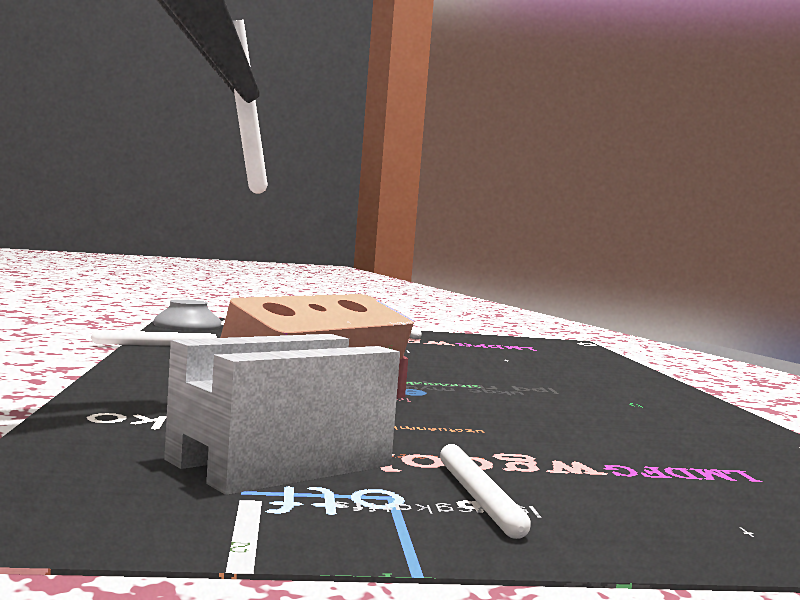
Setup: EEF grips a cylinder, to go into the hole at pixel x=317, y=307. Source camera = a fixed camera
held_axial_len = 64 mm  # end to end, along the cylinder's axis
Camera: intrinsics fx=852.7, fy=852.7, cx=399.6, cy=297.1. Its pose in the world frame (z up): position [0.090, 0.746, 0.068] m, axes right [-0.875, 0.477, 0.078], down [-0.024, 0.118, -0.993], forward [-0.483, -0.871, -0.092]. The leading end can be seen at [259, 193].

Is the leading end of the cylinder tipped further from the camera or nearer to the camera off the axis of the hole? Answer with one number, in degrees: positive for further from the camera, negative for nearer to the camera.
2
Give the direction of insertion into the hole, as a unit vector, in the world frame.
[0.11, -0.26, -0.96]
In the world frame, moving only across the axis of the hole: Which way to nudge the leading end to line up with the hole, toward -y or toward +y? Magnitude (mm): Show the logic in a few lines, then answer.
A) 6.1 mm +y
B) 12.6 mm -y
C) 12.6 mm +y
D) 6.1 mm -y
Move to the right ≈ 34.2 mm, along [-0.91, 0.37, -0.20]
Move further from the camera ≈ 0.1 mm, along [-0.40, -0.89, 0.19]
y: 34.2 × 0.37 + 0.1 × -0.89 = 12.6 mm
=> C
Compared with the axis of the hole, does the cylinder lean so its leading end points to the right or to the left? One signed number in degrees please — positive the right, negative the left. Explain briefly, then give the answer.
Leading end at [259, 193]
50 mm back along its center line: [239, 60]
If it were straight, that would be at [292, 65]
The difference has a component of 52.4 px to the left
At about 2.75 px/mm, that's 52.4 / 2.75 = 19.1 mm
Its rear end leans asin(19.1 / 50) = 22° that way, so its leading end points to the right
=> 22
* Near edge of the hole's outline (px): [317, 310]
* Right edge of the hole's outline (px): [326, 310]
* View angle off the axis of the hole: 73°
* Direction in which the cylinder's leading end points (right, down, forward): [0.09, 0.94, 0.33]
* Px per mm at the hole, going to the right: 2.5
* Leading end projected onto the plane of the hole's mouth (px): [235, 285]
